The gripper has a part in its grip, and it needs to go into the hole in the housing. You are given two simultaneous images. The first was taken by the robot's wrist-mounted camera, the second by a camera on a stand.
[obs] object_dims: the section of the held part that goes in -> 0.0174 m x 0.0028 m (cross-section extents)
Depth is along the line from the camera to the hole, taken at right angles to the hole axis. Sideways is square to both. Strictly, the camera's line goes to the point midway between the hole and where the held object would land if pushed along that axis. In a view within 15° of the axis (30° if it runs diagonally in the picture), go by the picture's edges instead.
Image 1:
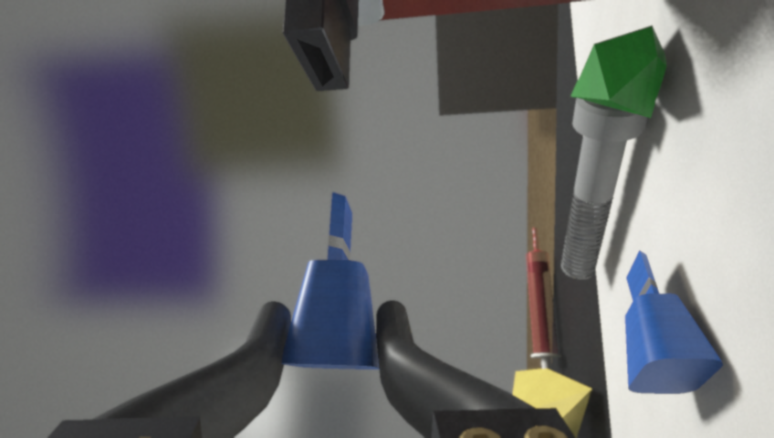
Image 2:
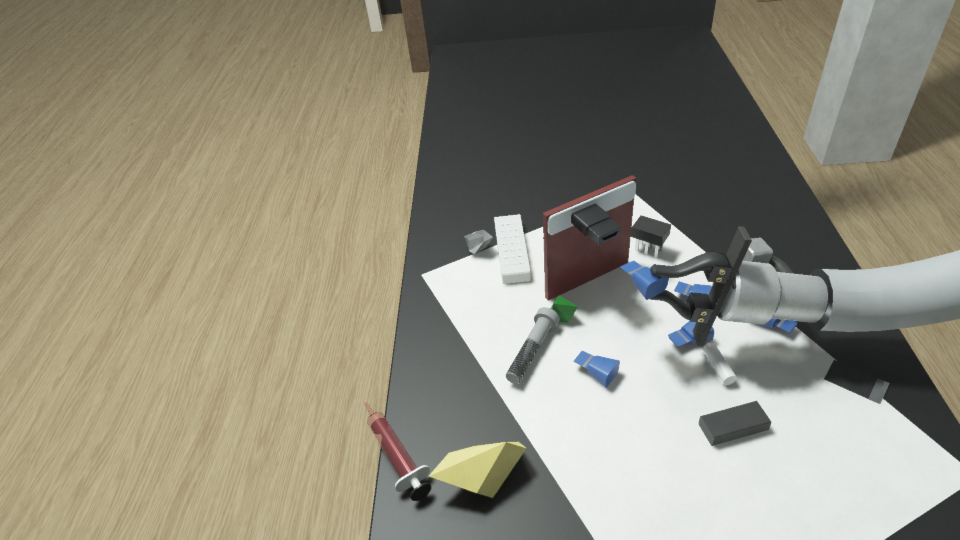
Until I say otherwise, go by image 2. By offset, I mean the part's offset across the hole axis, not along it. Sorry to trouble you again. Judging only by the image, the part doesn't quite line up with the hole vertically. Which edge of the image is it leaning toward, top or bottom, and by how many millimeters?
Bottom, 9.7 mm
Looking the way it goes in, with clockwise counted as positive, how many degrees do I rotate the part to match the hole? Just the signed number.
-5
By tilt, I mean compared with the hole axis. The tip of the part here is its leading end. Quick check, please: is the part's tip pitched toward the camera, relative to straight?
Yes
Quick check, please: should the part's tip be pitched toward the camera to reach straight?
No
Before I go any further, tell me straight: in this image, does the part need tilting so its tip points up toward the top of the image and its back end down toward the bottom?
Yes
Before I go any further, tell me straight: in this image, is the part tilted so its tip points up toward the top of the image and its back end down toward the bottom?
No
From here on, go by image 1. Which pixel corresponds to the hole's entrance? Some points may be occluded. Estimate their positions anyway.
(319, 64)
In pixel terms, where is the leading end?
(343, 204)
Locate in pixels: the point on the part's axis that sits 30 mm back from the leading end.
(336, 326)
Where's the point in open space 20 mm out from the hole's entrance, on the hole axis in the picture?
(315, 135)
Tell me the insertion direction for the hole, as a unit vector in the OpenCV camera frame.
[0.01, -0.97, 0.26]
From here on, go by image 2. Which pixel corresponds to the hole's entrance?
(610, 236)
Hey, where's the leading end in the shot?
(626, 264)
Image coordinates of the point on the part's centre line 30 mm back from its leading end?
(649, 282)
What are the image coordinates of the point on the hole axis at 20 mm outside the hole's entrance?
(623, 247)
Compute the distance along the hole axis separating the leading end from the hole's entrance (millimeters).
35.6 mm
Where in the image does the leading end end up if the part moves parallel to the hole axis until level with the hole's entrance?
(603, 243)
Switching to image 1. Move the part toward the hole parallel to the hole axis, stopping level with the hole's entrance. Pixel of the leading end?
(348, 78)
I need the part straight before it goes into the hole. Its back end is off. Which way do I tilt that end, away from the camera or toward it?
Away from the camera.
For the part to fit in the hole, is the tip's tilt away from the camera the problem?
Yes
